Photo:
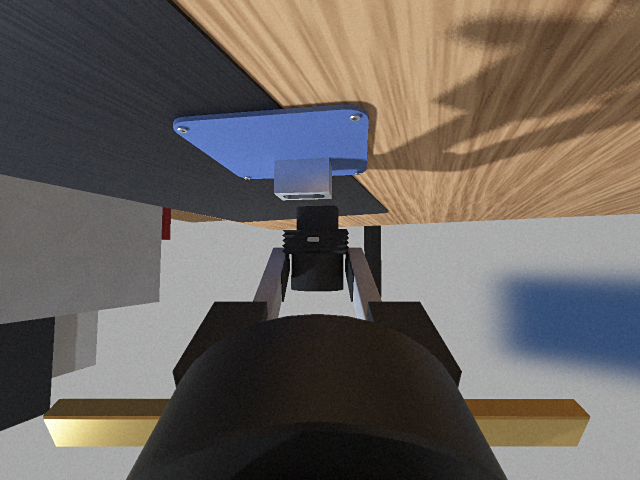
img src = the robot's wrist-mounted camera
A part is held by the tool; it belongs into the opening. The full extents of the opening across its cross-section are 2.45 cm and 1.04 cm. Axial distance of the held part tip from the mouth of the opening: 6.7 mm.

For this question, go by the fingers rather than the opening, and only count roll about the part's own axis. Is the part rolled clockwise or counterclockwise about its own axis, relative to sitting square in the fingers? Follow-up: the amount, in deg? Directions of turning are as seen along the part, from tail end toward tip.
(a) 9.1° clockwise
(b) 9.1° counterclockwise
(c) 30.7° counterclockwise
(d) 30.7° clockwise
b
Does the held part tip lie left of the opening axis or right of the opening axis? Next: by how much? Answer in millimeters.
7.9 mm right
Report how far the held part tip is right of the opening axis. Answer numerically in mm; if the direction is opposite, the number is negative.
7.9
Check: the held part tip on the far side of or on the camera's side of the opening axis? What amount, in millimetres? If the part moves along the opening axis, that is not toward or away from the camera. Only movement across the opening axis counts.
Hard to tell from this view: somewhere between 6.0 mm to the camera's side and 5.0 mm to the far side. A closer look or another angle would help.
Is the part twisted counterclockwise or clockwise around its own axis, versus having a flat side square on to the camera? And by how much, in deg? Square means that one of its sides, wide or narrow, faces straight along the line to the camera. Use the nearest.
9.1° counterclockwise
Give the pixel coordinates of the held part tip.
[317, 207]
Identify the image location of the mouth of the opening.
[304, 196]
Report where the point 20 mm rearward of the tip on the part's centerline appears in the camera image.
[317, 241]
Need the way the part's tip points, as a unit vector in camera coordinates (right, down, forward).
[0.00, -1.00, 0.06]
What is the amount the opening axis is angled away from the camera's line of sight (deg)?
77.2
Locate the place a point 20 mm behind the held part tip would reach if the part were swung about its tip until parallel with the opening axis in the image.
[317, 241]
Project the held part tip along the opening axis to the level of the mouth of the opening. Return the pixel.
[317, 196]
